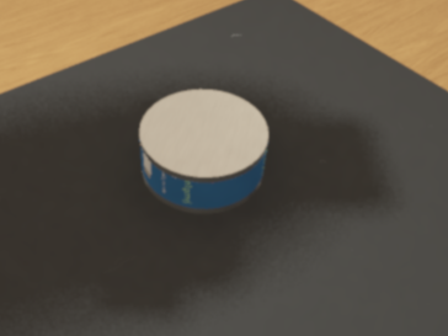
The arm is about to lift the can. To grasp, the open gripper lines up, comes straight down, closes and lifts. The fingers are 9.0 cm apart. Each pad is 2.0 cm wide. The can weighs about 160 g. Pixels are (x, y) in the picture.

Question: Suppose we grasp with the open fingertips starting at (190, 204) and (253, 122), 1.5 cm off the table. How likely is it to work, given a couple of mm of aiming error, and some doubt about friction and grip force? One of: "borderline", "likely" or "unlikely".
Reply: likely
